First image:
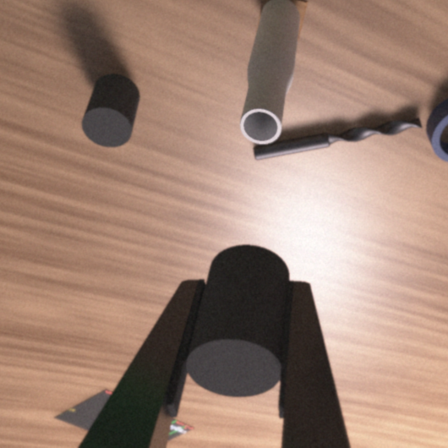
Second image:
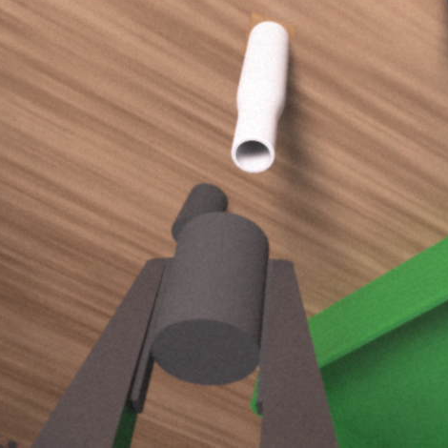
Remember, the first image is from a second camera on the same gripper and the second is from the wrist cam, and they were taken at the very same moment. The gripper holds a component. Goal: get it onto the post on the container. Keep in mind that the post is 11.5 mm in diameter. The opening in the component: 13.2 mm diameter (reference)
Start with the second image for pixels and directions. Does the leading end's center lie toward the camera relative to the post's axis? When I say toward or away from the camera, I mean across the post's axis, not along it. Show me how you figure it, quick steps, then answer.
The second image: leading end at (224, 245), post at (253, 155)
The first image: leading end at (250, 273), post at (260, 126)
Let g be the gap along the axis, d the offset away from the second image's camera, and s the offset to the right in the second image
s ≈ -3.2 mm
In the second image it looks 18.2 mm out along the axis: 0.54 g + 0.84 d + 0.02 s = 18.2
In the first image it looks 32.1 mm out along the axis: 0.54 g - 0.84 d + 0.04 s = 32.1
Solving: g = 46.8 mm, d = -8.3 mm
=> yes
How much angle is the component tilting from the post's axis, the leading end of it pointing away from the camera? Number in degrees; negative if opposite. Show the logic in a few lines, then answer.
Leading end at (224, 245)
20 mm back along its center line: (210, 326)
If it were straight, that would be at (210, 323)
The difference has a component of 3.9 px away from the camera
At about 3.97 px/mm, that's 3.9 / 3.97 = 1.0 mm
Its back end leans asin(1.0 / 20) = 3° that way, so its leading end points toward the camera
=> -3
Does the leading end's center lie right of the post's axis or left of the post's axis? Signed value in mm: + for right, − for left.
-3.2
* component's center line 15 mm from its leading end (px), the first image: (241, 325)
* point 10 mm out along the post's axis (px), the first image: (256, 147)
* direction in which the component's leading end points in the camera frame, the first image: [0.00, -0.63, 0.78]
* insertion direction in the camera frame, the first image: [0.01, -0.67, 0.74]
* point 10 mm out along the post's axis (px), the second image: (249, 176)
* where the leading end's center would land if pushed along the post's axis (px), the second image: (245, 126)
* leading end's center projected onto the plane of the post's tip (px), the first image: (268, 153)
